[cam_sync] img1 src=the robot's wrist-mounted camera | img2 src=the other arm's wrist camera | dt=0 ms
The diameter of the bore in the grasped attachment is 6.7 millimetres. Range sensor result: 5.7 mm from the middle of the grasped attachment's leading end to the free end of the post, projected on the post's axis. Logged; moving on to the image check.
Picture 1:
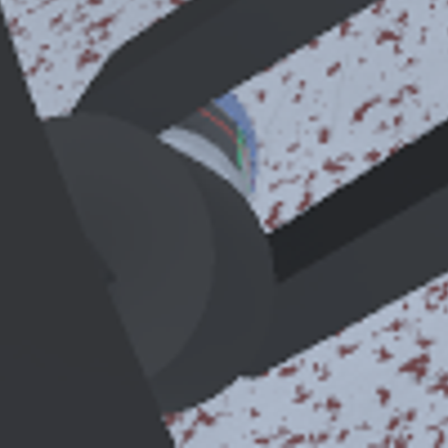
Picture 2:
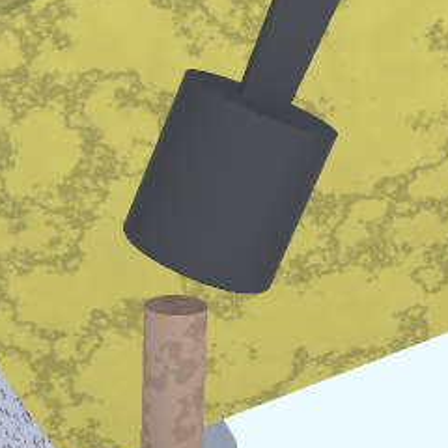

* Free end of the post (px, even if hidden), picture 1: [141, 306]
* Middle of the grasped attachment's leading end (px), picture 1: [150, 282]
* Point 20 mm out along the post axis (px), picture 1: [124, 384]
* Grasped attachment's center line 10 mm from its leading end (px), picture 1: [109, 265]
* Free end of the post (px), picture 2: [175, 305]
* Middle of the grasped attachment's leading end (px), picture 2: [195, 258]
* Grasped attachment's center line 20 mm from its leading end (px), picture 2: [275, 70]
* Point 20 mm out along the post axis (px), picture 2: [181, 111]
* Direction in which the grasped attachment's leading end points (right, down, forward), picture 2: [-0.37, 0.89, 0.27]
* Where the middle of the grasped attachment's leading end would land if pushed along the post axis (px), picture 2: [193, 312]
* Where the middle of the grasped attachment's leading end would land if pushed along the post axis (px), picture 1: [154, 262]
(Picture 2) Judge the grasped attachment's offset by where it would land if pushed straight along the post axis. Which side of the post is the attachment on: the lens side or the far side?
the lens side
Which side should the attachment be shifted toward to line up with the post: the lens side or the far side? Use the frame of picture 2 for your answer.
the far side
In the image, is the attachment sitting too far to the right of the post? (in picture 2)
Yes
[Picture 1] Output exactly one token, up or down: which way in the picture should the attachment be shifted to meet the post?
down
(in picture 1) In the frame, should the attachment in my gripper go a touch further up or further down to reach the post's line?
down
